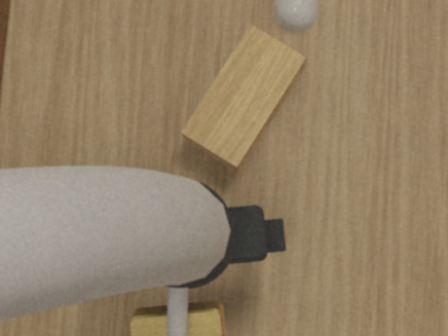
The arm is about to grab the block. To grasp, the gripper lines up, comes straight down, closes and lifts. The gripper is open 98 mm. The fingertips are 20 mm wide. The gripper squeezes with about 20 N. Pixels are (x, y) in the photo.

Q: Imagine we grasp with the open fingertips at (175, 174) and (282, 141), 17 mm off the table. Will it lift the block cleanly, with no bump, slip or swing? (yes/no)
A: no
